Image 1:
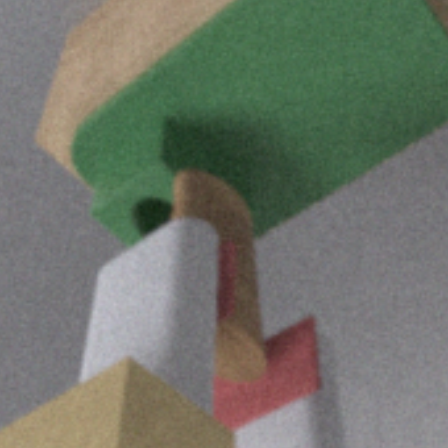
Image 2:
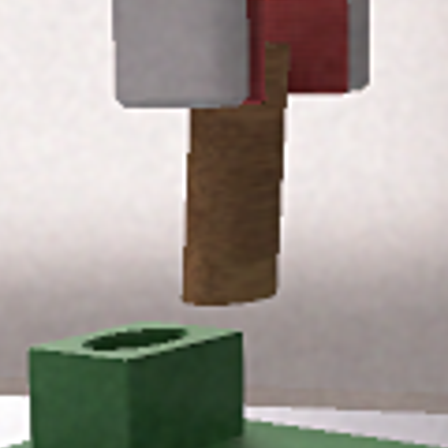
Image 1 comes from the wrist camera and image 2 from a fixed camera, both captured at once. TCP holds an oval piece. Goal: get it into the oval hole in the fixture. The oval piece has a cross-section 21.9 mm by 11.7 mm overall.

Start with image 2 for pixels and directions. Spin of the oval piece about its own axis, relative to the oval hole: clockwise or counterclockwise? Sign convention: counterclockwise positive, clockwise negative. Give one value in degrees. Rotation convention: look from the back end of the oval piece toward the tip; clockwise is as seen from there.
0.0
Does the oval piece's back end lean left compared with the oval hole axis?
no
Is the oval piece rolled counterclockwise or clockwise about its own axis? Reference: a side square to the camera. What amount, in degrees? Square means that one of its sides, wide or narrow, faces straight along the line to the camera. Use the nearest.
clockwise, 35.6°
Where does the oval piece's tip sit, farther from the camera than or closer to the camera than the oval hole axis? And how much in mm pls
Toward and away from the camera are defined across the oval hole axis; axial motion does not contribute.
closer, 6.3 mm
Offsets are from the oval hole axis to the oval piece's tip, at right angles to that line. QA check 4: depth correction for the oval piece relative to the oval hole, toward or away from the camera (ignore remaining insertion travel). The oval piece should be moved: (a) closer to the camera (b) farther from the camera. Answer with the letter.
b
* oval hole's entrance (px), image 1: (173, 232)
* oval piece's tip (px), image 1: (214, 206)
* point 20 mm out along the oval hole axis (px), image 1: (168, 292)
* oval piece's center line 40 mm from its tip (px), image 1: (219, 337)
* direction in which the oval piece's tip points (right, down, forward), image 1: [-0.04, -0.68, 0.74]
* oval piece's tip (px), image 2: (229, 296)
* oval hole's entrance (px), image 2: (136, 338)
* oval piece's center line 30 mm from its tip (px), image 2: (237, 120)
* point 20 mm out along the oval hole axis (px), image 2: (133, 226)
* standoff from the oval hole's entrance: 8.2 mm
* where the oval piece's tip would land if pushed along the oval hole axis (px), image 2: (230, 343)
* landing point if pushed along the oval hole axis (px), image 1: (214, 183)
